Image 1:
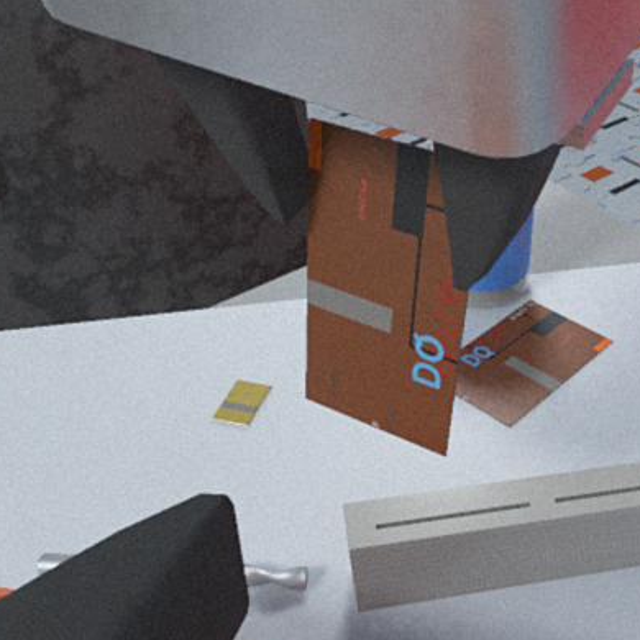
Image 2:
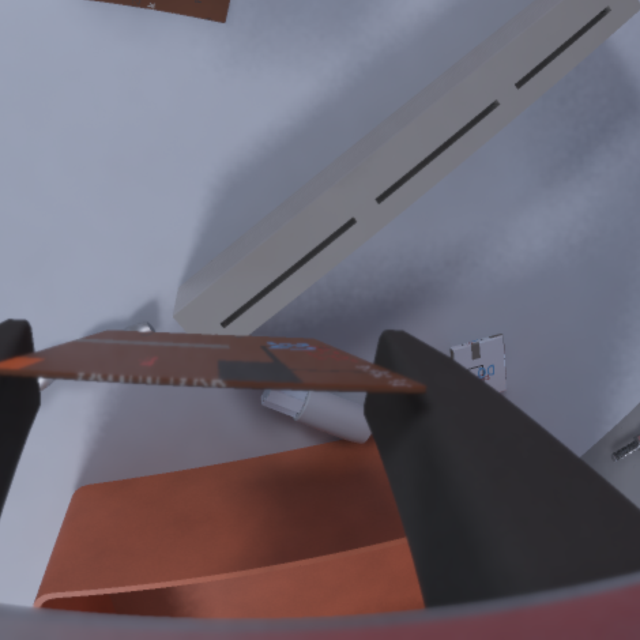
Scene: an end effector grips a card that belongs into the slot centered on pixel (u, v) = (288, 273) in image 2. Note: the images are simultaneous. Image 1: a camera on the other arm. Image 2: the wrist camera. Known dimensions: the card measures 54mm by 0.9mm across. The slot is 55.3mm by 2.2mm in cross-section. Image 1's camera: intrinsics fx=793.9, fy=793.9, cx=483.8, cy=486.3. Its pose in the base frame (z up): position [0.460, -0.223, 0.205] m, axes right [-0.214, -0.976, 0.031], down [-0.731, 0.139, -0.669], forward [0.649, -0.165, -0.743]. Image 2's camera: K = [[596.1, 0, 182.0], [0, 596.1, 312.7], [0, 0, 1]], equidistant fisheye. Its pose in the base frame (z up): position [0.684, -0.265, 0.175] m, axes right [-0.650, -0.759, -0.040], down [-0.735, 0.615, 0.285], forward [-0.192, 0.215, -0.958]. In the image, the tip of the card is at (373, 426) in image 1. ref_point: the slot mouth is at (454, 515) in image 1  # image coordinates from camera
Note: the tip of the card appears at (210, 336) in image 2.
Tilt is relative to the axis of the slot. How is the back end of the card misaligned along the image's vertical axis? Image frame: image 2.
Tilted up

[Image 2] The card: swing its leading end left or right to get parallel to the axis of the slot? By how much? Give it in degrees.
0.9 deg left

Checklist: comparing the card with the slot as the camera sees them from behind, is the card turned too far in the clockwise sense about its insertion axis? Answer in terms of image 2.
Yes

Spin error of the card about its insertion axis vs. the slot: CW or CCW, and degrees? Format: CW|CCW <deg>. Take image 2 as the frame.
CW 42.1

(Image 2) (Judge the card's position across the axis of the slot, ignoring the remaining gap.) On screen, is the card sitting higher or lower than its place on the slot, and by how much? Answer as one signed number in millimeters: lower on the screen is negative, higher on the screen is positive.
-8.5 mm
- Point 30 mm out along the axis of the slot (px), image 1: (454, 455)
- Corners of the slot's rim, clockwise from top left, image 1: (376, 524), (529, 502), (530, 506), (376, 529)
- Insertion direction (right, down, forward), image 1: [-0.03, 0.67, 0.74]
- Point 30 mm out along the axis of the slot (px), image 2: (302, 297)
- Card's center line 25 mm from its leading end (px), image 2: (209, 343)
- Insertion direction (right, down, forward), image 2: [0.04, -0.29, 0.96]
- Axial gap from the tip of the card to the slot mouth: 38.0 mm
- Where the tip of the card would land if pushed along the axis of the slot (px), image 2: (210, 297)
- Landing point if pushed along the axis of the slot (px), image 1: (381, 504)

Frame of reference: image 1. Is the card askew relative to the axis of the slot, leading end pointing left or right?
Left

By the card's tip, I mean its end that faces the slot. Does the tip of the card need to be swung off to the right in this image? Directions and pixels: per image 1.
Yes.
